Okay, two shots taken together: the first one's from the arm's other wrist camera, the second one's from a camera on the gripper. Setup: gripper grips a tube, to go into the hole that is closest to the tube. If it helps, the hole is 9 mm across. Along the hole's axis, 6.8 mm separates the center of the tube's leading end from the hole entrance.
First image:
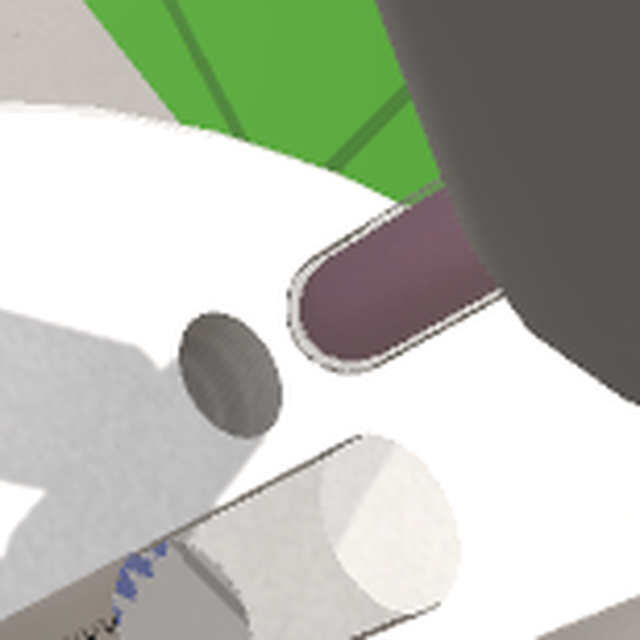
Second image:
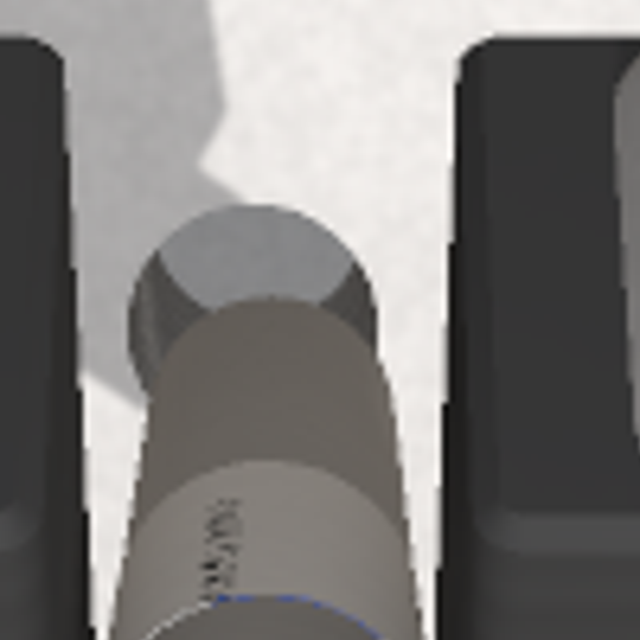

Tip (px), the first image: (308, 333)
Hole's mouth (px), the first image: (231, 374)
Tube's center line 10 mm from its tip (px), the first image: (411, 273)
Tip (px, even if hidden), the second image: (271, 397)
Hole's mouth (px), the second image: (253, 330)
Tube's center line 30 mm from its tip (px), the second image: (267, 604)
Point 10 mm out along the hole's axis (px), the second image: (250, 383)
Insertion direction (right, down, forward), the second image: [0.00, -0.33, 0.94]
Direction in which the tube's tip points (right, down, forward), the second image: [0.00, -0.33, 0.94]
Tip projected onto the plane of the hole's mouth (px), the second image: (272, 361)
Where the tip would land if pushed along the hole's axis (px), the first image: (244, 371)
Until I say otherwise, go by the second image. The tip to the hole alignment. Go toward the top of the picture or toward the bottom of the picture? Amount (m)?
Up, 0.001 m
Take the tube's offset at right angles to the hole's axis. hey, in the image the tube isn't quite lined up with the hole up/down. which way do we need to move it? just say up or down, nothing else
up
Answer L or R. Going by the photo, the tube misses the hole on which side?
R
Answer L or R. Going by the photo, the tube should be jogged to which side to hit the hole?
L
